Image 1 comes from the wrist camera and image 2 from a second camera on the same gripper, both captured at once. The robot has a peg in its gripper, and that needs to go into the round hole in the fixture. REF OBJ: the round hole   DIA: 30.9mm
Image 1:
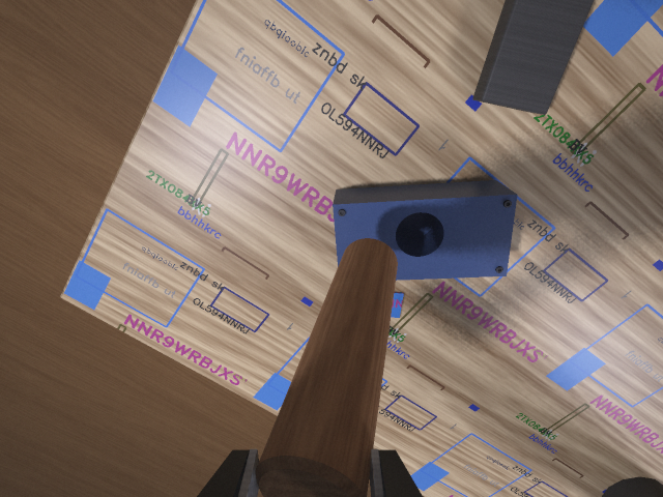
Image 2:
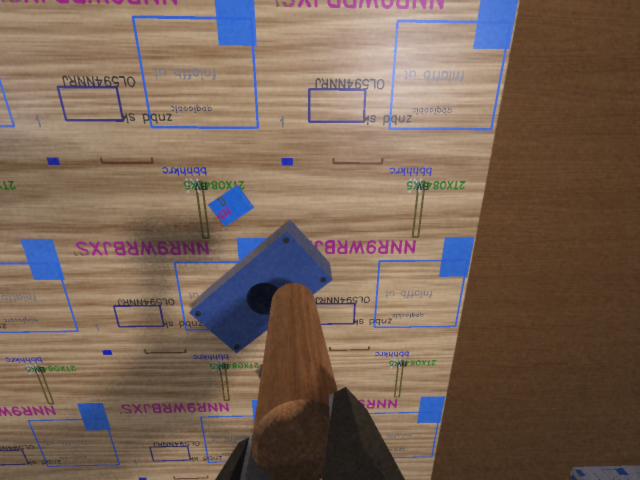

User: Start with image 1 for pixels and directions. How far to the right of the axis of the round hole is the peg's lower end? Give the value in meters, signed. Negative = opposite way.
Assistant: -0.0317
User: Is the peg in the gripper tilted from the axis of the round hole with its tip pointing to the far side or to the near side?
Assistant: near side
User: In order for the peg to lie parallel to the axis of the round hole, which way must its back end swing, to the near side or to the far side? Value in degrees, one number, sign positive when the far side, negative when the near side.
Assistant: -2
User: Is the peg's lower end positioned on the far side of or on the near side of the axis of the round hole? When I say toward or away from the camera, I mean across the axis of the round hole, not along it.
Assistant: near side
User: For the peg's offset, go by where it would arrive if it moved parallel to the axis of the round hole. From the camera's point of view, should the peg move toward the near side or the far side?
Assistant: Toward the far side.
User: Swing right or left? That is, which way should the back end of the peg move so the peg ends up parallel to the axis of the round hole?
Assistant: right
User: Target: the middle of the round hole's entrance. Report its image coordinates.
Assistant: (419, 235)
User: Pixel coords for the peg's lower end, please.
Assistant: (370, 260)
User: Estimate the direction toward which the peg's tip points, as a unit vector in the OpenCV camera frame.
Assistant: [0.22, -0.47, 0.85]
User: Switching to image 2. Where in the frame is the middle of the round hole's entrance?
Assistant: (264, 299)
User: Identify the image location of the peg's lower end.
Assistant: (293, 302)
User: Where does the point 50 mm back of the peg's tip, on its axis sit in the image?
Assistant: (295, 337)
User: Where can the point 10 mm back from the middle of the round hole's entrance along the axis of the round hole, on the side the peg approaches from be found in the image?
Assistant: (263, 305)
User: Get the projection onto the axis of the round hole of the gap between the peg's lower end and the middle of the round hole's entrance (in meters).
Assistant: 0.0389 m
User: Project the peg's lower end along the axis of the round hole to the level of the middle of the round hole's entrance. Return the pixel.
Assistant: (296, 278)
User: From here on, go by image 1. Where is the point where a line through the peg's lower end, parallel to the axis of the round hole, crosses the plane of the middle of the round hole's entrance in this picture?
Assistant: (368, 234)
